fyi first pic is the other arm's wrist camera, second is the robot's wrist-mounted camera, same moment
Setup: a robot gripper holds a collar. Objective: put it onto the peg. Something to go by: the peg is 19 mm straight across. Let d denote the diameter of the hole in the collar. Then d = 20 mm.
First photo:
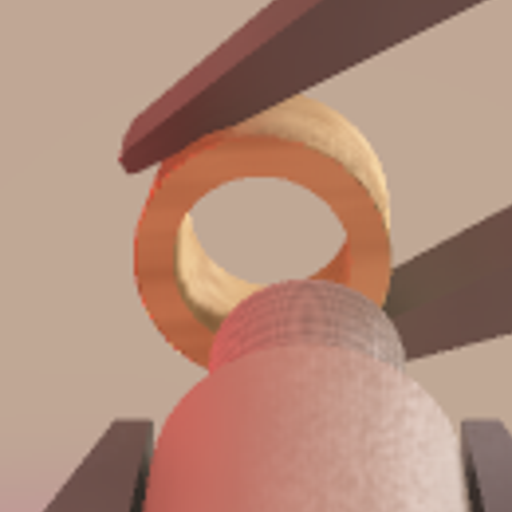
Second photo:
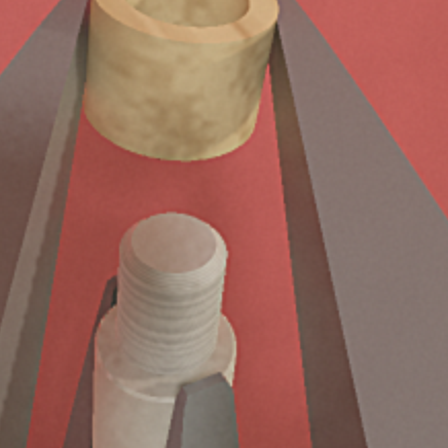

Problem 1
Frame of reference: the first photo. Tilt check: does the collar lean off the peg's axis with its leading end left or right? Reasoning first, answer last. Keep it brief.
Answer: Leading end at (262, 264)
20 mm back along its center line: (270, 211)
If it were straight, that would be at (265, 202)
The difference has a component of 4.6 px right
At about 8.23 px/mm, that's 4.6 / 8.23 = 0.6 mm
Its back end leans asin(0.6 / 20) = 2° that way, so its leading end points left
So: Left

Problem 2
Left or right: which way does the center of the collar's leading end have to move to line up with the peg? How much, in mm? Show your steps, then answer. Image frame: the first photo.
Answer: Leading end at (262, 264), peg at (307, 360)
Gap along the axis ≈ 25.3 mm
Pushed straight on, it lands at (256, 361)
Its miss has a component of 51.0 px left
Scale that way ≈ 10.18 px/mm
Offset = 51.0 / 10.18 = 5.0 mm
So: Right, 5.0 mm

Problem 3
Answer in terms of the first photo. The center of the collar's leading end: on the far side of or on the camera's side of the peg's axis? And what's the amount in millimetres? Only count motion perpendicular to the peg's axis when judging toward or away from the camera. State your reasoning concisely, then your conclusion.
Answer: The first photo: leading end at (262, 264), peg at (307, 360)
The second photo: leading end at (169, 107), peg at (173, 241)
Let g be the gap along the axis, d the offset away from the first photo's camera, and s the offset to the right in the first photo
s ≈ -5.0 mm
In the first photo it looks 10.7 mm out along the axis: 0.43 g - 0.9 d - 0.03 s = 10.7
In the second photo it looks 21.5 mm out along the axis: 0.73 g + 0.37 d - 0.57 s = 21.5
Solving: g = 25.4 mm, d = 0.4 mm
So: Far side, 0.4 mm

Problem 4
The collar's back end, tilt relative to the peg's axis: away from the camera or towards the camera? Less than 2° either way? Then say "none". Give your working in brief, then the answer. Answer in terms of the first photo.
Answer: Leading end at (262, 264)
20 mm back along its center line: (270, 211)
If it were straight, that would be at (265, 202)
The difference has a component of 8.8 px away from the camera
At about 7.82 px/mm, that's 8.8 / 7.82 = 1.1 mm
Its back end leans asin(1.1 / 20) = 3° that way, so its leading end points towards the camera
So: Away

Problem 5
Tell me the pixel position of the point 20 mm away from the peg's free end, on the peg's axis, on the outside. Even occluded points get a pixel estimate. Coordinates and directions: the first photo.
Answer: (307, 282)

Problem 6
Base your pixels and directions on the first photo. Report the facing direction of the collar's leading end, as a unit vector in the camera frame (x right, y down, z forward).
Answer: [-0.03, 0.44, -0.90]

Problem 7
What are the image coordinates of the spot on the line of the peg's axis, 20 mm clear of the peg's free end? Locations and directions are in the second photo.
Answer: (181, 150)

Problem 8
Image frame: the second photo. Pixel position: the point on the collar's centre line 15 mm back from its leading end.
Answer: (181, 29)

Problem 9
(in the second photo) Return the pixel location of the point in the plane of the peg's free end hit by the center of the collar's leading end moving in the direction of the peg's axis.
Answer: (161, 223)
